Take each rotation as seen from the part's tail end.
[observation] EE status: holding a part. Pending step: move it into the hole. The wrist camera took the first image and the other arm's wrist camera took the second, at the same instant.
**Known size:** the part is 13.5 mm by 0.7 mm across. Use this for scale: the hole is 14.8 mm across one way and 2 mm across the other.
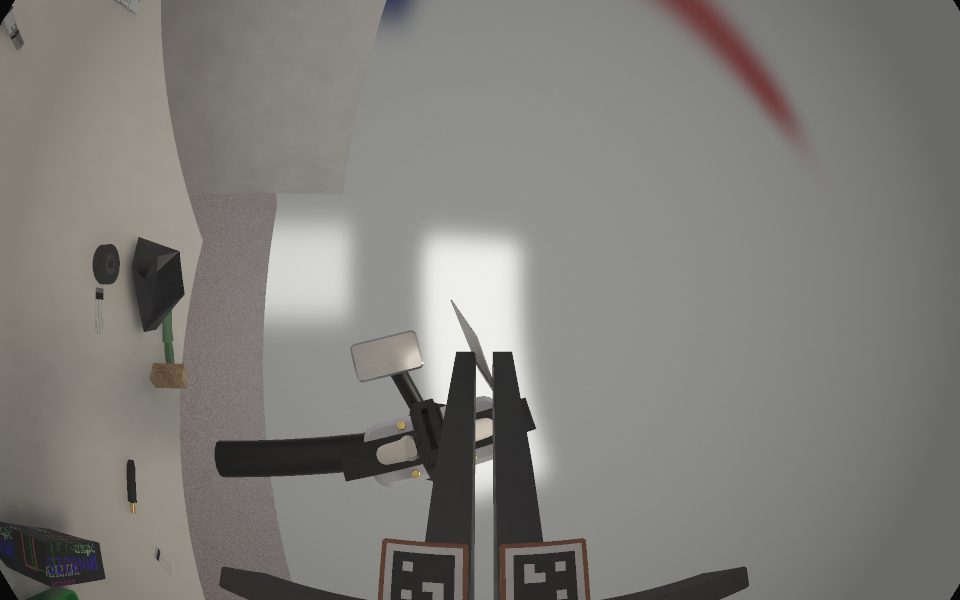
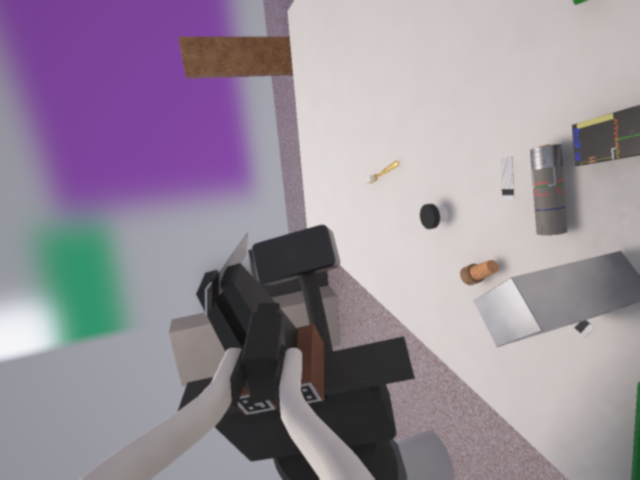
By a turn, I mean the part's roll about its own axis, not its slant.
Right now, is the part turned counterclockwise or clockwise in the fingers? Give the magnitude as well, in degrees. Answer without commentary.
Counterclockwise, 30°
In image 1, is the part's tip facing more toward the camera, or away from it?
Away
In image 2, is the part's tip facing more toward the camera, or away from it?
Toward
